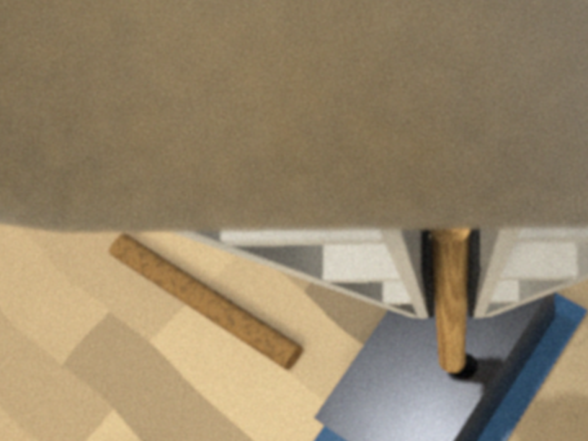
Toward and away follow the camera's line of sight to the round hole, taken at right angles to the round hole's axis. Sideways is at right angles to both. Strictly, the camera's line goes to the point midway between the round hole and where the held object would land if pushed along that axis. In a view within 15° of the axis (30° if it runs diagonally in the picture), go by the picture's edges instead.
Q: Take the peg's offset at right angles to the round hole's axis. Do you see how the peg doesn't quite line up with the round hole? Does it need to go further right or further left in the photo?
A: It needs to go further right.
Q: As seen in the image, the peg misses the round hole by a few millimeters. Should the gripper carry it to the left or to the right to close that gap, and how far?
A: To the right, 2 mm
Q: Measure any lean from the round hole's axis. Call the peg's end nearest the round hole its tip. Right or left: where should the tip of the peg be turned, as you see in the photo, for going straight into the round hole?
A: right
